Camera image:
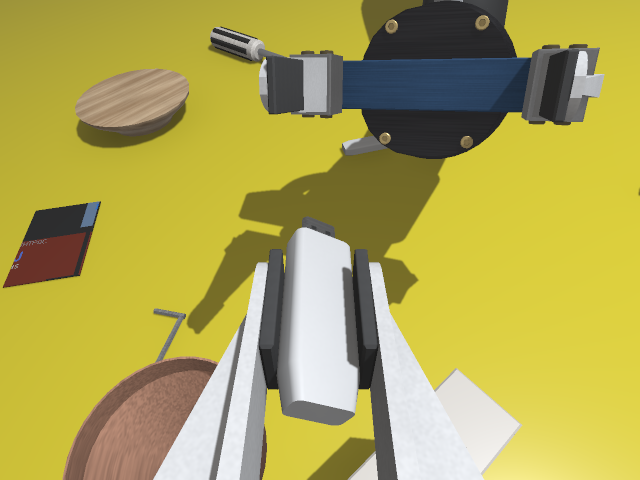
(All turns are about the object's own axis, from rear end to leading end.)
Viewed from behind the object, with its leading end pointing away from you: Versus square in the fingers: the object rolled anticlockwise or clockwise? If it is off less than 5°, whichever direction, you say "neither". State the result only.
Clockwise
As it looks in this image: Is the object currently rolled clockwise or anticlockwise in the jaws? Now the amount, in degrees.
Clockwise, 28°
